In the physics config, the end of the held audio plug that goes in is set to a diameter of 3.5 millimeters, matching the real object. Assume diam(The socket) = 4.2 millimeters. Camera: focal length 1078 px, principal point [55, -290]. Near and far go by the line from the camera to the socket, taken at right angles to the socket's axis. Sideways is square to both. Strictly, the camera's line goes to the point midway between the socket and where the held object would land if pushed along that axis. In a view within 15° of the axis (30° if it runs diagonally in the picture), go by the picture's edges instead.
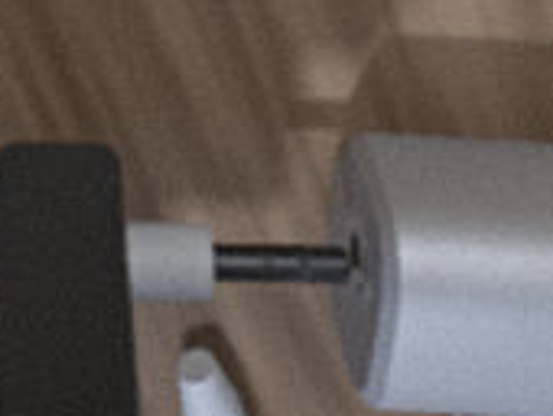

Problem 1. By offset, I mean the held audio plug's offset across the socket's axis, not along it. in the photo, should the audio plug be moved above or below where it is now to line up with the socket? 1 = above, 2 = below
1
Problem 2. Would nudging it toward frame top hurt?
No
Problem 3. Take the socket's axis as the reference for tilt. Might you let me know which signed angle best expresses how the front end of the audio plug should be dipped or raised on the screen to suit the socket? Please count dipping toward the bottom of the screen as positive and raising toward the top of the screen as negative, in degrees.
+2°
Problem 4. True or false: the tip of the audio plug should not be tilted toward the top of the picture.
True
